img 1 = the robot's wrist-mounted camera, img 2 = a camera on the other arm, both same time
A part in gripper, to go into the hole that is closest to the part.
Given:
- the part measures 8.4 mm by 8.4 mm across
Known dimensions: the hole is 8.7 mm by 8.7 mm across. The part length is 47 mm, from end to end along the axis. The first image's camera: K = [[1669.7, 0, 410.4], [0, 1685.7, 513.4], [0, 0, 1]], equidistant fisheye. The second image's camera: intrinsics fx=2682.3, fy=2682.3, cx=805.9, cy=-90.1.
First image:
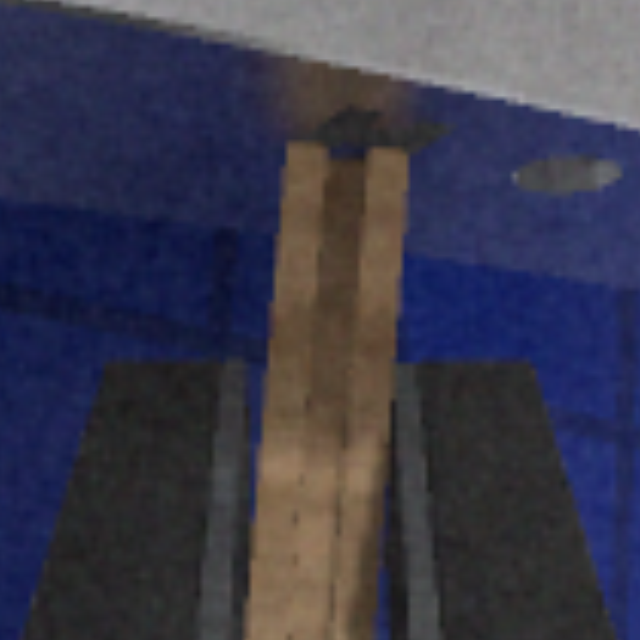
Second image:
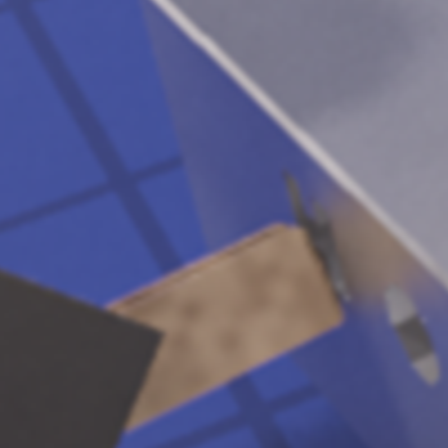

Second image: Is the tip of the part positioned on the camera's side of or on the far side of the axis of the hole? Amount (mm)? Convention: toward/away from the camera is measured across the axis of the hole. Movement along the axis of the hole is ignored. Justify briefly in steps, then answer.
The second image: tip at (316, 269), hole at (315, 233)
The first image: tip at (347, 161), hole at (371, 137)
Let g be the gap along the axis, d the offset away from the second image's camera, and s the offset downward in the second image
s ≈ 2.6 mm
In the second image it looks 1.1 mm out along the axis: 0.97 g + 0.25 d = 1.1
In the first image it looks -1.7 mm across the axis (right is positive): -1.0 d + 0.09 s = -1.7
Solving: g = 0.6 mm, d = 1.9 mm
=> far side, 1.9 mm
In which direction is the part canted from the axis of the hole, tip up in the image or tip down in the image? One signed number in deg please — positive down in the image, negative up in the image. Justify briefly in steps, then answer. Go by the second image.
Tip at (316, 269)
10 mm back along its center line: (201, 325)
If it were straight, that would be at (202, 322)
The difference has a component of 2.7 px down in the image
At about 12.6 px/mm, that's 2.7 / 12.6 = 0.2 mm
Its tail end leans asin(0.2 / 10) = 1° that way, so its tip points up in the image
=> -1
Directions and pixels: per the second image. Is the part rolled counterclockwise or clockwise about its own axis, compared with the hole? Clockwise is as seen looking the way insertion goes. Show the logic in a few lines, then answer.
Across its tip, its midline runs from (297, 228) to (334, 309)
Matched to the hole, that would run from (303, 234) to (328, 303)
So it's rolled about 28° counterclockwise
=> counterclockwise
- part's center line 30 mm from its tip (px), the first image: (314, 587)
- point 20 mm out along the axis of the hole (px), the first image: (380, 421)
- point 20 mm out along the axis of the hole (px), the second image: (82, 341)
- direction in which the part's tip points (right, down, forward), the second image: [0.85, -0.40, 0.35]
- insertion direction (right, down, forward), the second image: [0.82, -0.36, 0.45]
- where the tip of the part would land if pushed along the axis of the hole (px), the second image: (323, 266)
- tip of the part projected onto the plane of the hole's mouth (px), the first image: (347, 152)
